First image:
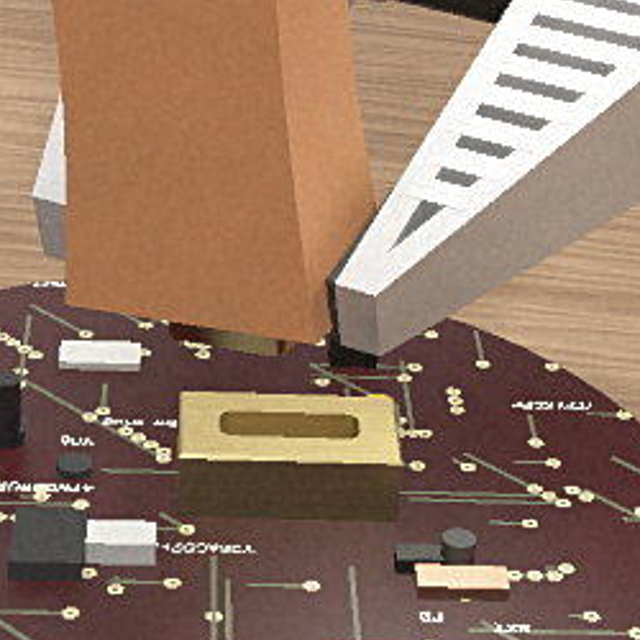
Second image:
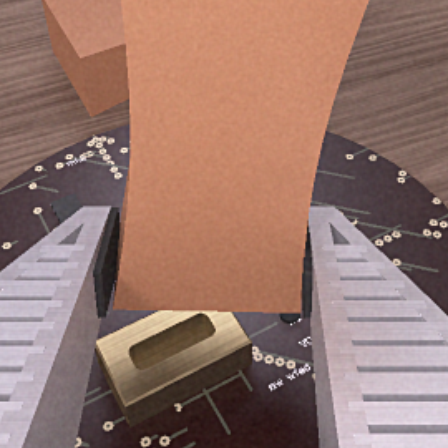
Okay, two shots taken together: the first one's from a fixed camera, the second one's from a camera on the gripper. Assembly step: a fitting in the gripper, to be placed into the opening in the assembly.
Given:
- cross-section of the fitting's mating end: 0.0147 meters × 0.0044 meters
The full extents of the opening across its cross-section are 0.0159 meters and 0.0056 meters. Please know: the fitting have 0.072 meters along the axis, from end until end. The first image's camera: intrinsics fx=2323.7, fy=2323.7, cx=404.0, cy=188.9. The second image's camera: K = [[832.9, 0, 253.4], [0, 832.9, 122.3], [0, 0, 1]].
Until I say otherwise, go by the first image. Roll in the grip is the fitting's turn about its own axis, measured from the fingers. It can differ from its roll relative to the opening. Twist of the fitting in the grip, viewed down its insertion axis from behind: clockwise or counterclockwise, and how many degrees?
Counterclockwise 3°

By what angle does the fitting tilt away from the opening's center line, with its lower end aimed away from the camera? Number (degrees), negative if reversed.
1

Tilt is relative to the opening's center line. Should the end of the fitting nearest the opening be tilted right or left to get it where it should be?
left

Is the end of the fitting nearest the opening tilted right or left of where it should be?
right

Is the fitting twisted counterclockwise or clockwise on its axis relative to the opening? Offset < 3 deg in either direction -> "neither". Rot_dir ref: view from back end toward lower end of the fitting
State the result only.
Clockwise

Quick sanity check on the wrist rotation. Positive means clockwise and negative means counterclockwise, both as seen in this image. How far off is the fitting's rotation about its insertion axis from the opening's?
27°
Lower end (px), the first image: x=233, y=339
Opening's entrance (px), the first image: x=289, y=424
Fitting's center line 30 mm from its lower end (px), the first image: x=209, y=91
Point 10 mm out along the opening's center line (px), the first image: x=294, y=347
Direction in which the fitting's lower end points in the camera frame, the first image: [0.05, 0.90, 0.42]
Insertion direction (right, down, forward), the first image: [-0.08, 0.91, 0.41]
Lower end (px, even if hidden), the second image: x=203, y=290
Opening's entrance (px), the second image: x=172, y=340
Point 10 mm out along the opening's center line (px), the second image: x=168, y=309
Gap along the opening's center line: 11 mm
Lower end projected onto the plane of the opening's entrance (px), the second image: x=206, y=324
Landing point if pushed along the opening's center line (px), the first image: x=229, y=422

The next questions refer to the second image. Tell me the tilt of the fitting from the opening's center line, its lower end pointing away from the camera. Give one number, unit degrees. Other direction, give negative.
-3

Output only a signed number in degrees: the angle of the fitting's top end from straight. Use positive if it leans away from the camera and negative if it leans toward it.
3
